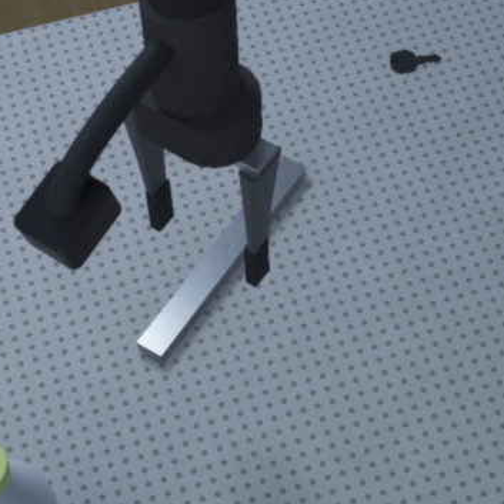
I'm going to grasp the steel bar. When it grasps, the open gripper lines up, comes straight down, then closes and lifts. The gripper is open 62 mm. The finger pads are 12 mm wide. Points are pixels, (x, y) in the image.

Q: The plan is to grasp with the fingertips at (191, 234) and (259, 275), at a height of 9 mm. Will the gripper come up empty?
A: No
